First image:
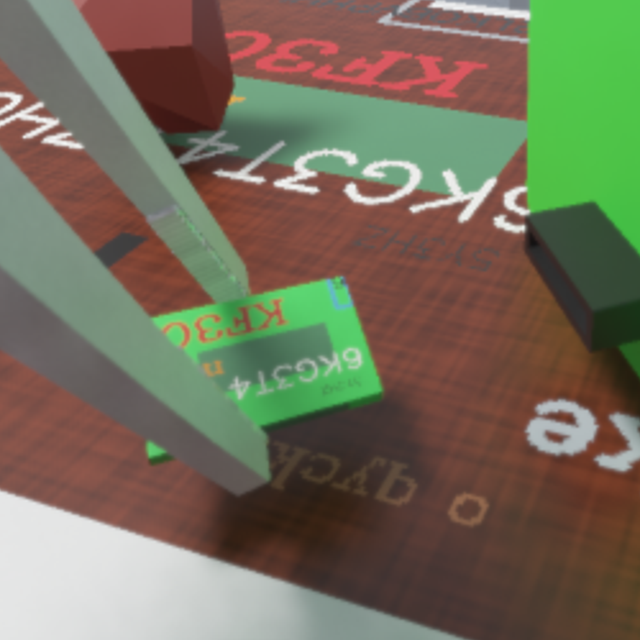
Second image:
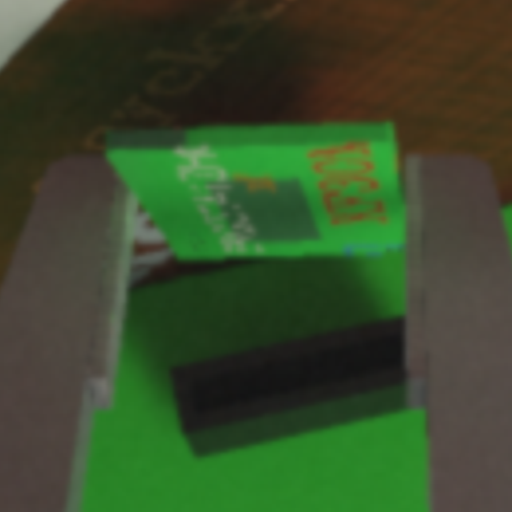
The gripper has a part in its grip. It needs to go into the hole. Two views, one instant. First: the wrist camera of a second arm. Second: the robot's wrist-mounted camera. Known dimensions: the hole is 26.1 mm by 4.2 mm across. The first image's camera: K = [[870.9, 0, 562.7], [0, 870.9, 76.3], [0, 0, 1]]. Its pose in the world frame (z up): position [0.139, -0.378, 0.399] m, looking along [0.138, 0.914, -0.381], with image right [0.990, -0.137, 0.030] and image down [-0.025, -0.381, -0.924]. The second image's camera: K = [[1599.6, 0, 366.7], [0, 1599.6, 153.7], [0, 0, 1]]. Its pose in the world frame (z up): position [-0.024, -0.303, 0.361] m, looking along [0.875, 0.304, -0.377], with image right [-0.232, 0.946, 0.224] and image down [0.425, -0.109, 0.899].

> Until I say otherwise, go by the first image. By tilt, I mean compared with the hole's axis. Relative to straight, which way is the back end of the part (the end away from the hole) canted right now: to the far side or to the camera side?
Camera side

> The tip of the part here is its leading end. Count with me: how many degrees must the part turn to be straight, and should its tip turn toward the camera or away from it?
5 degrees, toward the camera.

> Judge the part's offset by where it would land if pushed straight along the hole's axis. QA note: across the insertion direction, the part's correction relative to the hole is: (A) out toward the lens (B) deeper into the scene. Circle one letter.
A

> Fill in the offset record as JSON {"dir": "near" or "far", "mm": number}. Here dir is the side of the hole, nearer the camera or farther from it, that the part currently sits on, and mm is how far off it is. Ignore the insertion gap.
{"dir": "far", "mm": 4.5}

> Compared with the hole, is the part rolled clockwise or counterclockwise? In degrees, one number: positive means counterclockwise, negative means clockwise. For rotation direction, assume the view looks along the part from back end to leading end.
-13

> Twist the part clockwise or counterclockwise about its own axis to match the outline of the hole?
Counterclockwise
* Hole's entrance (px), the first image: (555, 278)
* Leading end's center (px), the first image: (362, 334)
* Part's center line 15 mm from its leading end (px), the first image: (264, 358)
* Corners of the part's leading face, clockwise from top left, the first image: (343, 276), (383, 390), (382, 399), (343, 284)
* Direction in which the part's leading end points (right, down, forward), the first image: [0.89, -0.12, 0.44]
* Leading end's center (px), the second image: (295, 245)
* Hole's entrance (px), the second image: (299, 372)
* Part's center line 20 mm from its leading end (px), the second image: (267, 183)
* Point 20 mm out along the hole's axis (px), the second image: (289, 325)
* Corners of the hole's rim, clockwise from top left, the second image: (188, 380), (401, 332), (409, 365), (195, 414)
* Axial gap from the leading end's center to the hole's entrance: 32.3 mm
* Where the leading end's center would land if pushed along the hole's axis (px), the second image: (310, 334)
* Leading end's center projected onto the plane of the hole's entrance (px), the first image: (549, 291)
